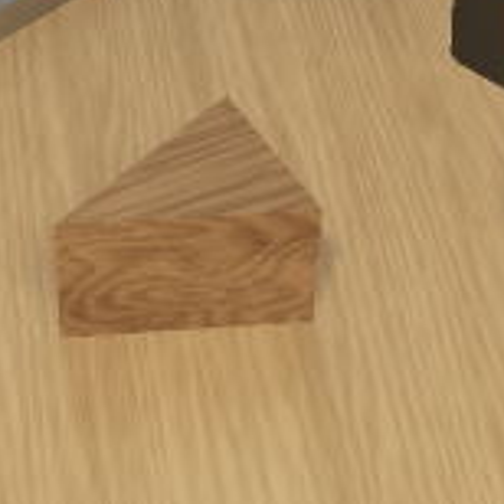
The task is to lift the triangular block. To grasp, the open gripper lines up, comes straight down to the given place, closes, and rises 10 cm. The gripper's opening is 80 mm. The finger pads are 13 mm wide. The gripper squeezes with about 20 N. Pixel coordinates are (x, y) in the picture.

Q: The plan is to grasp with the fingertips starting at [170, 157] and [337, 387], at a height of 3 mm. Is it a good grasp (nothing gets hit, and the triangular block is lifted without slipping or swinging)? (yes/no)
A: yes
